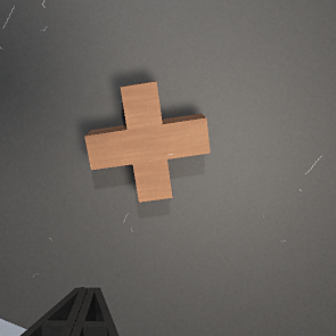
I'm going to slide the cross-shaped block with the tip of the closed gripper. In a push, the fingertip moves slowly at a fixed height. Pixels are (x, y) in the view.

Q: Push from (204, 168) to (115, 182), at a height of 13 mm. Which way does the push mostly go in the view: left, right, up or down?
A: left

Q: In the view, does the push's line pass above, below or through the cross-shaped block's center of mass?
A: Below it

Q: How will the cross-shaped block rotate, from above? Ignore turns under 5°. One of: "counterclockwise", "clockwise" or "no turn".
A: clockwise
